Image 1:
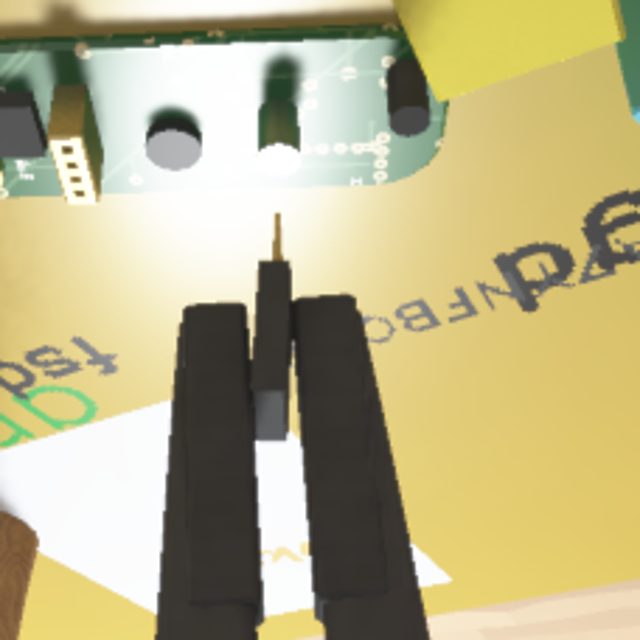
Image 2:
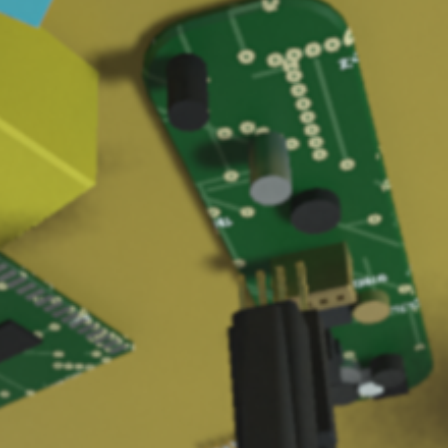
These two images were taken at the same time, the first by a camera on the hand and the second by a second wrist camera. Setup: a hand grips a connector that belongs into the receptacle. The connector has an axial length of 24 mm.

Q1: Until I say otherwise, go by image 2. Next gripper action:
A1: Swing the connector's back end 3° towards the camera, pivoting on its tip. Shift the connector 5.7 mm right and 24.4 mm away from the camera. Then slide it straight in.
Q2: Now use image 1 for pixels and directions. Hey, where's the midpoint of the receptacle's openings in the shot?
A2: (73, 172)
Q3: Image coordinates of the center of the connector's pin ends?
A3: (279, 235)
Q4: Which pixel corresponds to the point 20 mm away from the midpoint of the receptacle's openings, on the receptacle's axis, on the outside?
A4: (59, 305)
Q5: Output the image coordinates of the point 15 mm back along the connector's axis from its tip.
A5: (273, 344)
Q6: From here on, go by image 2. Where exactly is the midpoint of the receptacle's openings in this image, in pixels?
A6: (315, 303)
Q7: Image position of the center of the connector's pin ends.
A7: (270, 270)
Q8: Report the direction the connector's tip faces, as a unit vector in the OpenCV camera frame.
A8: [-0.08, -0.91, 0.41]
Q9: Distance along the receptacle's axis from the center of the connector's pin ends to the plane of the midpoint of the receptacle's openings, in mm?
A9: 11.6 mm
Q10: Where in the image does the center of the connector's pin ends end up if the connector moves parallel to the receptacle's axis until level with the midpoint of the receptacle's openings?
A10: (264, 198)
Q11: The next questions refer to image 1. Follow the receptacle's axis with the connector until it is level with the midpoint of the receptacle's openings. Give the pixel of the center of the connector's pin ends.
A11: (278, 160)
